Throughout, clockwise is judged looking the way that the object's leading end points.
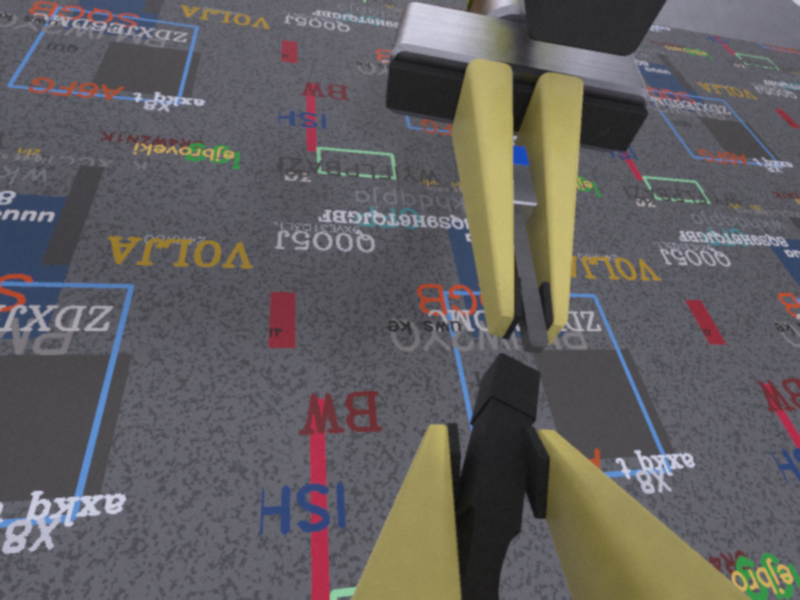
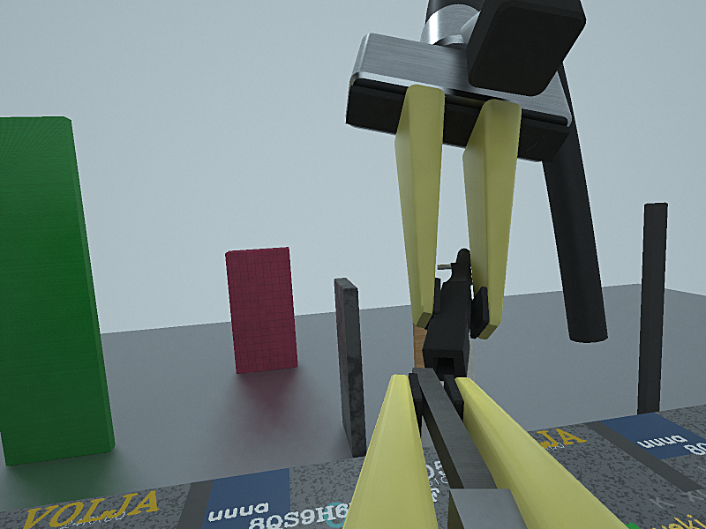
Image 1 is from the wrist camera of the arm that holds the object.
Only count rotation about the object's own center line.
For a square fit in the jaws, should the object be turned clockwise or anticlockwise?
anticlockwise
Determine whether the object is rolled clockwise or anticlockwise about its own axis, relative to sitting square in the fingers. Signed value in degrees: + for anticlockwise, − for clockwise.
-22
